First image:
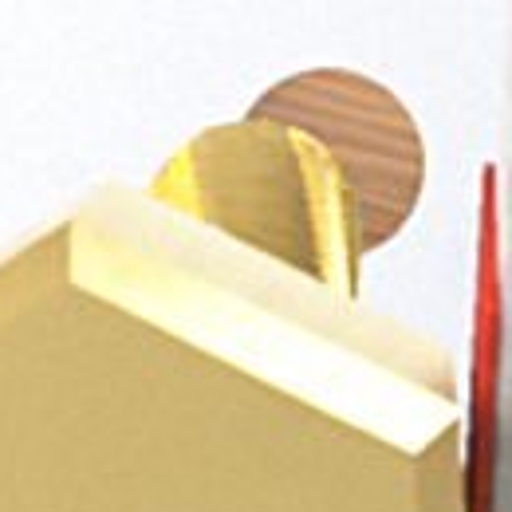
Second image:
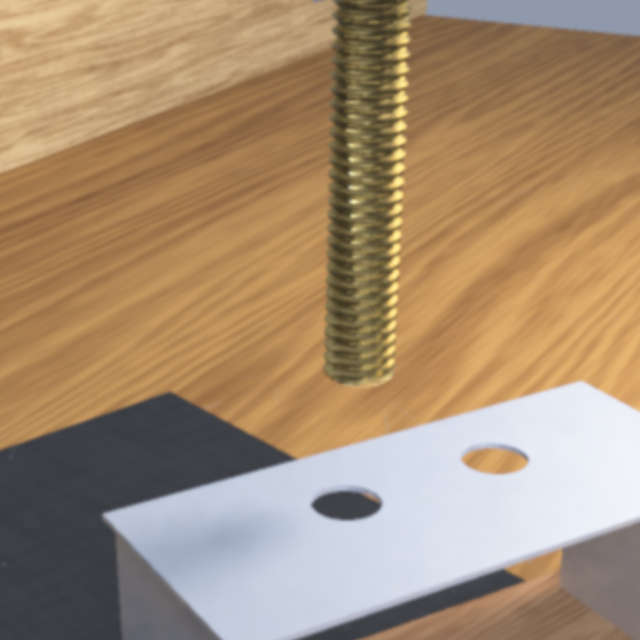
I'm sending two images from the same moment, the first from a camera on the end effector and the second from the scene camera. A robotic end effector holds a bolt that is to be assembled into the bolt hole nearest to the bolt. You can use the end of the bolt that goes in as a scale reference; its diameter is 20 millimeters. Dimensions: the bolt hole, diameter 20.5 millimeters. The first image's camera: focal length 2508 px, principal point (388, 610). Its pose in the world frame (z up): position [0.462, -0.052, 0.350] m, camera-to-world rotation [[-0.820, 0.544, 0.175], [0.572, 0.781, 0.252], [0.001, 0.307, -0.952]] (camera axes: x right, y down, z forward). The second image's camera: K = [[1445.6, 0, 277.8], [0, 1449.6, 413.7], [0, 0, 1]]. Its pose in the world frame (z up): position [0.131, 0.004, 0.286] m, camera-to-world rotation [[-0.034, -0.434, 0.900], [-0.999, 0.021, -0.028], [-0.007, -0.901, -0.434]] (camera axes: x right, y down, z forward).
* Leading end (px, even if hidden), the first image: (252, 226)
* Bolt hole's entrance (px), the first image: (328, 166)
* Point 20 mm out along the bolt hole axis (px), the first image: (323, 195)
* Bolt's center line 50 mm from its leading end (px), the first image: (216, 327)
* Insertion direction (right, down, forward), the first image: [0.00, -0.31, 0.95]
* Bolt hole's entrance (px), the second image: (346, 502)
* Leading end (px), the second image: (358, 372)
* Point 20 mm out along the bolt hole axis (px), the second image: (347, 439)
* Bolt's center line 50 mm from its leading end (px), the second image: (365, 197)
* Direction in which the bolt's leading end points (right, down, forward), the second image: [-0.01, 0.90, 0.44]
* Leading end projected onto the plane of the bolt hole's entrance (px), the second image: (356, 493)
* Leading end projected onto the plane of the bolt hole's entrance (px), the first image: (270, 168)

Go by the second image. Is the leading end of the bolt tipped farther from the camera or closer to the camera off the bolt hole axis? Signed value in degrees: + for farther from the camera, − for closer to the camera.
0.6

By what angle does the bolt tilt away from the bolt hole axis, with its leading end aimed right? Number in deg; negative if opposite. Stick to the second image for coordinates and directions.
-0.9

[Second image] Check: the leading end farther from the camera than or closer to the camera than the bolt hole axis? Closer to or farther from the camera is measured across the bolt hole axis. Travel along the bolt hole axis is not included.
Farther

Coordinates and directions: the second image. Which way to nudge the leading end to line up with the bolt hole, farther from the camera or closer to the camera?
Closer
